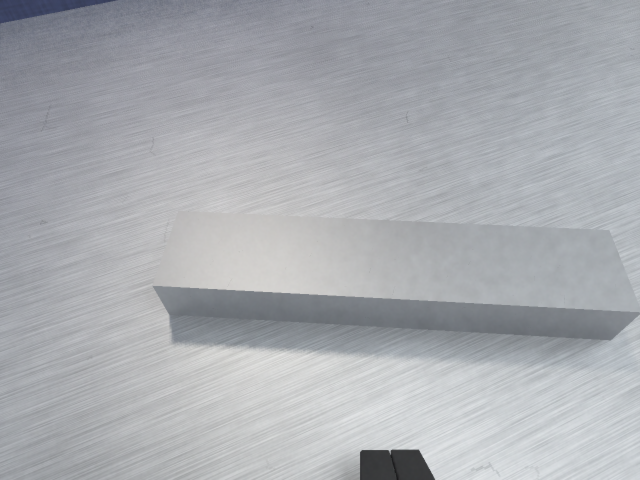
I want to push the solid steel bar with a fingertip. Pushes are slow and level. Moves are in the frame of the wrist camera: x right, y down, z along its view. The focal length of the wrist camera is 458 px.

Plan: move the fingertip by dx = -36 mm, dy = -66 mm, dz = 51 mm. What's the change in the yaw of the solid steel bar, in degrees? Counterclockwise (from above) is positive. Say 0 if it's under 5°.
-27
